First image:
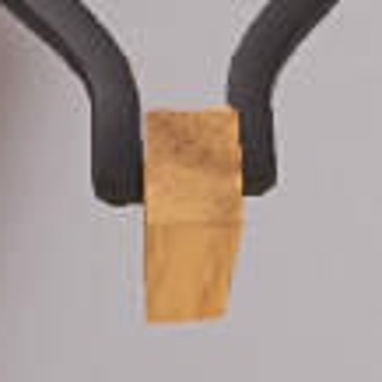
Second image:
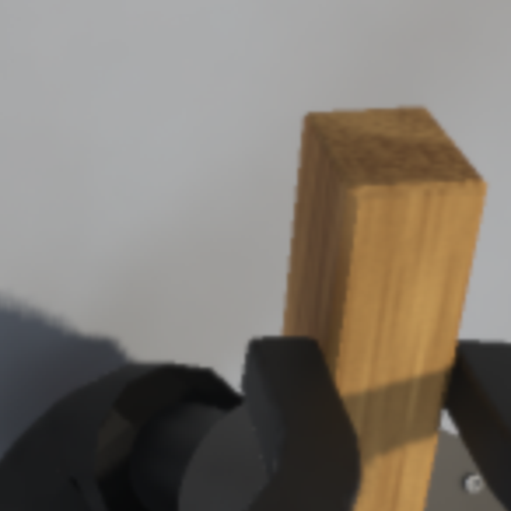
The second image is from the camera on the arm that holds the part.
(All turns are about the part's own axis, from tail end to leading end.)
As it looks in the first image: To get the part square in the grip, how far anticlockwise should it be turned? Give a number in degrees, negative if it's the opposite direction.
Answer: +5
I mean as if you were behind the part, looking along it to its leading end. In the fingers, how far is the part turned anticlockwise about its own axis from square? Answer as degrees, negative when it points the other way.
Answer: +5
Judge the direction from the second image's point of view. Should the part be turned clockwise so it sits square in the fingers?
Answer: yes
